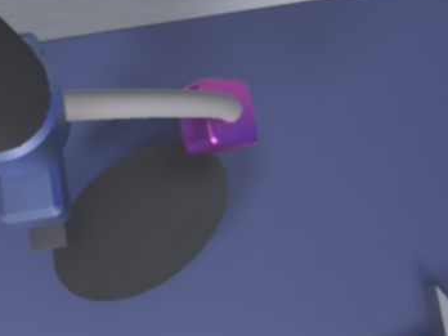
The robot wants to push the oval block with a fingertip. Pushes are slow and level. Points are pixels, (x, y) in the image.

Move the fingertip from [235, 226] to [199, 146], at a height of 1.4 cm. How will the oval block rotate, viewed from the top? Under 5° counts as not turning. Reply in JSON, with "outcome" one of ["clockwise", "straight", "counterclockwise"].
{"outcome": "counterclockwise"}
